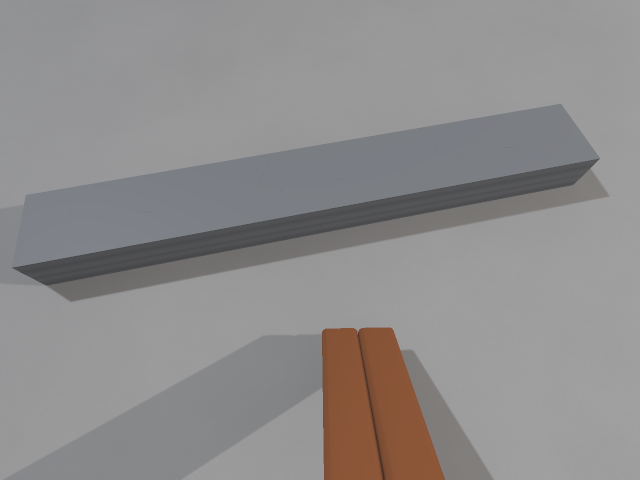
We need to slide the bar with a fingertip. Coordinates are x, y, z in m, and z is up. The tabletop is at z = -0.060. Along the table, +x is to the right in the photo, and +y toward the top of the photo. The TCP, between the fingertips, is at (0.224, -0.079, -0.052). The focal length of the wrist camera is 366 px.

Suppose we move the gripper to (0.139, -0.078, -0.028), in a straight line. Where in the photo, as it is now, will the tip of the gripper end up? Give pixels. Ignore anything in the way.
(11, 316)

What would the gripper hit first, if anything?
Nothing
